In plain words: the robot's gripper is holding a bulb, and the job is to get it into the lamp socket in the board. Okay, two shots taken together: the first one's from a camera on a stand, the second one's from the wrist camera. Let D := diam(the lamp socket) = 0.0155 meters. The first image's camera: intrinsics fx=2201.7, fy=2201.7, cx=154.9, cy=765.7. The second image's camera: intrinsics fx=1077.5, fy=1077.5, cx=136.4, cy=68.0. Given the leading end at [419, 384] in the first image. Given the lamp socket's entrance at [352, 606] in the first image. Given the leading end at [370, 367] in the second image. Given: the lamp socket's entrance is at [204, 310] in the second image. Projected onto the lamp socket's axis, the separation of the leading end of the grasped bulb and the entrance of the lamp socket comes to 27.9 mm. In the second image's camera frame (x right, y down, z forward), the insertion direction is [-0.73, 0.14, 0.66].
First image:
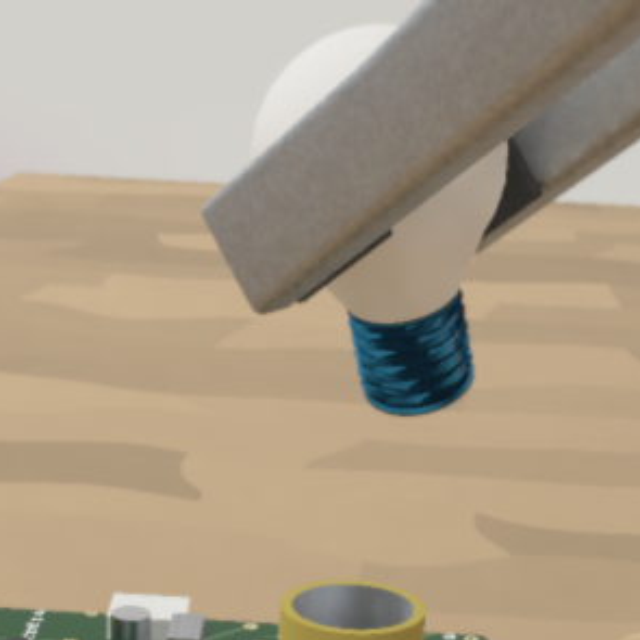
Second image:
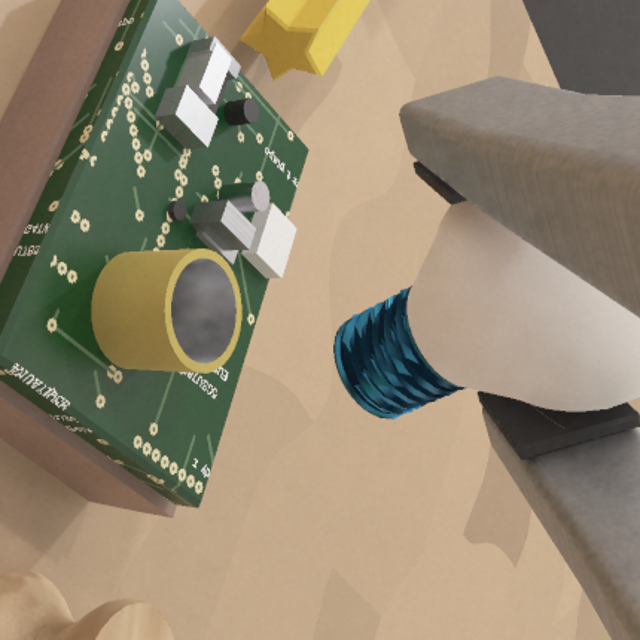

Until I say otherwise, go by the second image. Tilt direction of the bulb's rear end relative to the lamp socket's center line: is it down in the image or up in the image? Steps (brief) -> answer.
Leading end at [370, 367]
30 mm back along its center line: [553, 281]
If it were straight, that would be at [603, 378]
The difference has a component of 95.4 px up in the image
At about 9.12 px/mm, that's 95.4 / 9.12 = 10.5 mm
Its rear end leans asin(10.5 / 30) = 20° that way, so its leading end points down in the image
Final answer: Up
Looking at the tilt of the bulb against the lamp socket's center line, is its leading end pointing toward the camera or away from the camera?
Away
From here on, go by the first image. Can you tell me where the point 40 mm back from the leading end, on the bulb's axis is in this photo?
[365, 87]
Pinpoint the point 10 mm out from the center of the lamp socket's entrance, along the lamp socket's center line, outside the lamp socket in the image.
[357, 531]
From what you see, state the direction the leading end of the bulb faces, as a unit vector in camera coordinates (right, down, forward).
[0.23, 0.69, 0.69]
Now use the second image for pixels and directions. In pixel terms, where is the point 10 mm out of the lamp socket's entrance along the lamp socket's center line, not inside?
[258, 310]
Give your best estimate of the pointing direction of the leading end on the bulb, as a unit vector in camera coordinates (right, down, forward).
[-0.54, 0.51, 0.67]
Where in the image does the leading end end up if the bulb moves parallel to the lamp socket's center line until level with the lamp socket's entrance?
[205, 360]
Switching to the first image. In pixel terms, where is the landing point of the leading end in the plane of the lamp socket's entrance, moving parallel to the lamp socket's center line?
[402, 598]
